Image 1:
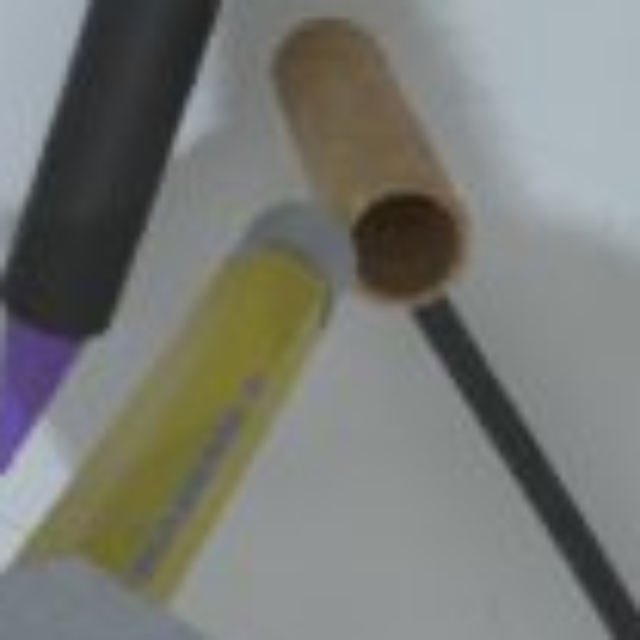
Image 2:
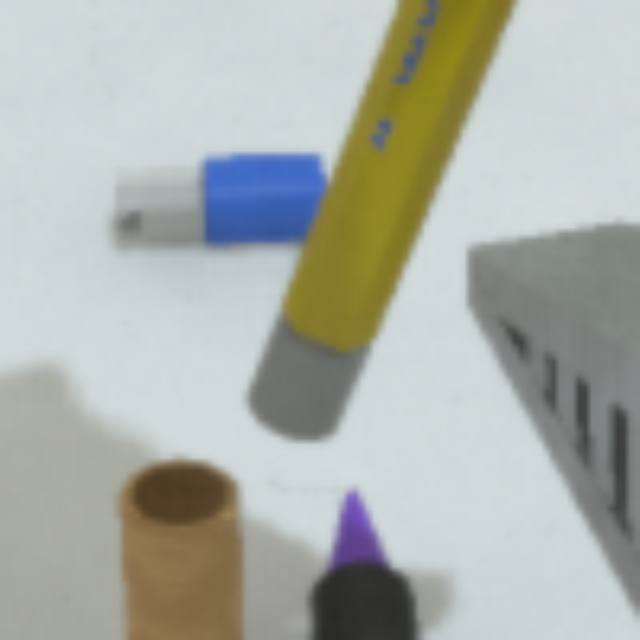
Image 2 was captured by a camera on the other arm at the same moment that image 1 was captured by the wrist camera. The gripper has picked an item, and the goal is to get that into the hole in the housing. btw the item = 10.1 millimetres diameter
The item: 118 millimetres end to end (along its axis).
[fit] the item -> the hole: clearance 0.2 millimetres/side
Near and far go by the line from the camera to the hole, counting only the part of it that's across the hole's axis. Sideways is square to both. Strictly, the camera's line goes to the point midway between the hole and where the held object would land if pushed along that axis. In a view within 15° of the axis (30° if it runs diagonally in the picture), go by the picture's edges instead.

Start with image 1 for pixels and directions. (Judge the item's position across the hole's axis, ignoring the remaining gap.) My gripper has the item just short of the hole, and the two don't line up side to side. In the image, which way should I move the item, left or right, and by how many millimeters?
Right, 8.9 mm
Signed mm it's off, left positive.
8.9 mm
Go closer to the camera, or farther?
Farther.
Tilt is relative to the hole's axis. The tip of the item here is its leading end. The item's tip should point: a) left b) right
a
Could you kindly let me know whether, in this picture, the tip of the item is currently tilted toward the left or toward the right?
The tip is tilted toward the right.
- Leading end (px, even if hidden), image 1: (301, 252)
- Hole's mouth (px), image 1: (404, 245)
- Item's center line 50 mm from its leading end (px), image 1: (143, 503)
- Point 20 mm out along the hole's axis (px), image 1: (442, 335)
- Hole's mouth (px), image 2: (180, 493)
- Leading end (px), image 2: (288, 419)
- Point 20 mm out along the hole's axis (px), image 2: (175, 337)
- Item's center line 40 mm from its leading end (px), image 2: (429, 71)
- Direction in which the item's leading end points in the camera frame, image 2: [-0.28, 0.81, 0.52]
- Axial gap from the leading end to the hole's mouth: 9.5 mm
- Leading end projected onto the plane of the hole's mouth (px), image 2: (288, 491)
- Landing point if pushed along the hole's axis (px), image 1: (289, 212)
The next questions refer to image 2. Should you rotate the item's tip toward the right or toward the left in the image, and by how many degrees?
Toward the right, 19°
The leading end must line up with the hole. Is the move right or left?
Left
